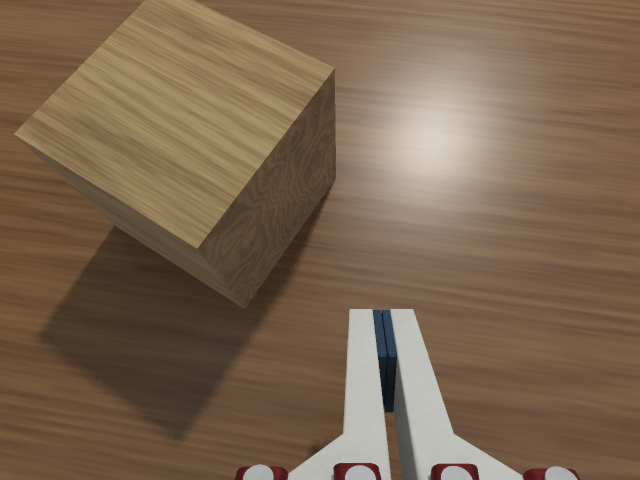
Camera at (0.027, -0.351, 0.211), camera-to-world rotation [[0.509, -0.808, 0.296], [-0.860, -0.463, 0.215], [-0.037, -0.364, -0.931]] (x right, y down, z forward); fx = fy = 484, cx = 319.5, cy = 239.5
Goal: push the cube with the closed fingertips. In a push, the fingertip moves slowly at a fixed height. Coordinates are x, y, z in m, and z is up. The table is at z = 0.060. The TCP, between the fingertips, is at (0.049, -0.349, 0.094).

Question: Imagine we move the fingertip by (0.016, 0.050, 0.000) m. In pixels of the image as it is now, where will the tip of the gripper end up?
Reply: (246, 193)

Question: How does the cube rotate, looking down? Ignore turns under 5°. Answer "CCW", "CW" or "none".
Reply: none

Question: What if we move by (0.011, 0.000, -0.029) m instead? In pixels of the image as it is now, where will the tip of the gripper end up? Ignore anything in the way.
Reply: (389, 322)

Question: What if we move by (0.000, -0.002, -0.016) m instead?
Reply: (381, 351)

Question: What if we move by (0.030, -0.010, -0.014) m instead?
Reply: (458, 271)

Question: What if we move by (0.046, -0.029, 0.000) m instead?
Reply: (567, 237)
